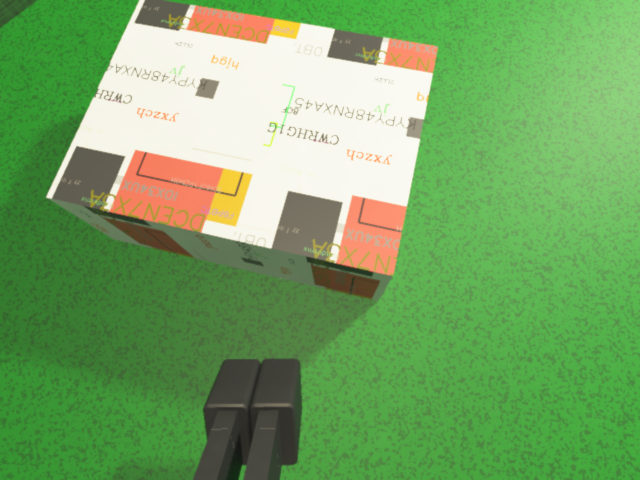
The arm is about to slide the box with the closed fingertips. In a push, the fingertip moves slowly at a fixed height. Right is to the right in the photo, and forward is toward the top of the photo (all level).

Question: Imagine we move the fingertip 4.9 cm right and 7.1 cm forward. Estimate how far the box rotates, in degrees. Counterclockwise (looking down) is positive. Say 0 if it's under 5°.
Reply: 39

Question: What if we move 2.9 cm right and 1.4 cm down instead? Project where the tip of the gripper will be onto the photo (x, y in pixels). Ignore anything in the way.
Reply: (362, 384)
